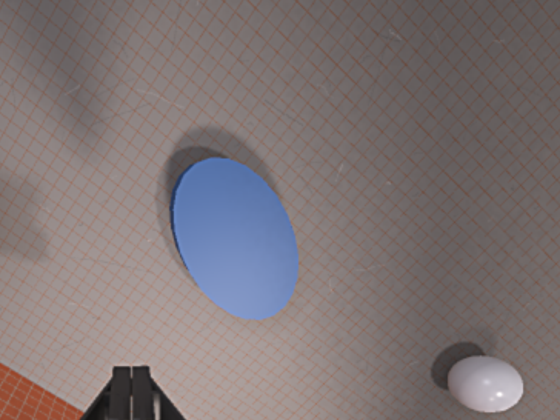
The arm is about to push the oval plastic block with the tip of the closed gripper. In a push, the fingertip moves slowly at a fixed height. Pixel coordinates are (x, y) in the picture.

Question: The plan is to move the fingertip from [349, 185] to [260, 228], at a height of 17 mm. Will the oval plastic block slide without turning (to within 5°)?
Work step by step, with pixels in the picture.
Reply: In the picture, it goes mostly left.
The center of mass is at [232, 241].
The push's line passes through the center of mass.
Pushing left, through the center of mass, slides it with almost no turn.
Answer: Yes.
